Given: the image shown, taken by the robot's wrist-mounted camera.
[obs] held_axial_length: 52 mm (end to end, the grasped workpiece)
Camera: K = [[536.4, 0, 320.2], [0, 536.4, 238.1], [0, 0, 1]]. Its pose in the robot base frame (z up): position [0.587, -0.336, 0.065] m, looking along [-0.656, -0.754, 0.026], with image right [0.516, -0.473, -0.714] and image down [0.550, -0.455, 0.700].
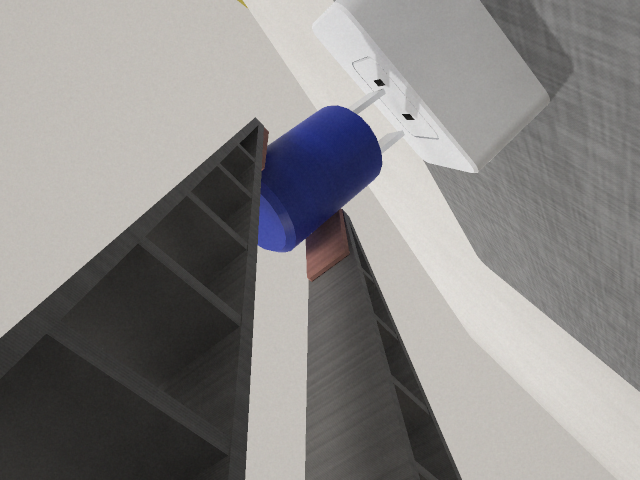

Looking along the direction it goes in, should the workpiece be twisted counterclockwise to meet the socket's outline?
Yes.
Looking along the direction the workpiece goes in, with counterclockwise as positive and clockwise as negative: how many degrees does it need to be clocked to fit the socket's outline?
7°
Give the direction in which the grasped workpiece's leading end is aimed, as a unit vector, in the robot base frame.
[-0.30, -0.42, -0.86]
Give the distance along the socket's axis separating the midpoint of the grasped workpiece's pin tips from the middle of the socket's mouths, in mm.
4
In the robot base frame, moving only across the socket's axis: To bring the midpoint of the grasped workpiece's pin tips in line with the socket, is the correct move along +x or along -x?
-x
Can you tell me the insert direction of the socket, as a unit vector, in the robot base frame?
[0.00, 0.00, -1.00]
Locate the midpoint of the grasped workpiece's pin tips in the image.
(387, 113)
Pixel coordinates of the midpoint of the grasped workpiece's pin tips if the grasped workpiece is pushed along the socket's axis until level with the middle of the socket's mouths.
(397, 103)
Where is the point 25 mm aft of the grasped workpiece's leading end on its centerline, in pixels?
(329, 158)
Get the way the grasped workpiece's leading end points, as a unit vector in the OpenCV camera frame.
[0.66, -0.57, 0.49]
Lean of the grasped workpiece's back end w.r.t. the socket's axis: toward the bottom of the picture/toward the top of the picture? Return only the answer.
Up
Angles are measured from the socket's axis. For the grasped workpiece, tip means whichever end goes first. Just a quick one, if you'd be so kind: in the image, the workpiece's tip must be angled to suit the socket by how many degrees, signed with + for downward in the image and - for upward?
-5°
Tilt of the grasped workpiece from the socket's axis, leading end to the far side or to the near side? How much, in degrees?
31° to the far side
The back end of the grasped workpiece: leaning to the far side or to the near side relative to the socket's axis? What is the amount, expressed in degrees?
31° to the near side
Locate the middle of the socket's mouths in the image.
(393, 100)
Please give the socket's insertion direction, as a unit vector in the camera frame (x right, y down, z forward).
[0.71, -0.70, -0.03]
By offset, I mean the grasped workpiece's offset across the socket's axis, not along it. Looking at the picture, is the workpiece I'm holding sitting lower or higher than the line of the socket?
lower
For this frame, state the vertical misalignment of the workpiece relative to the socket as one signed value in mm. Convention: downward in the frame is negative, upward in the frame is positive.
-1 mm
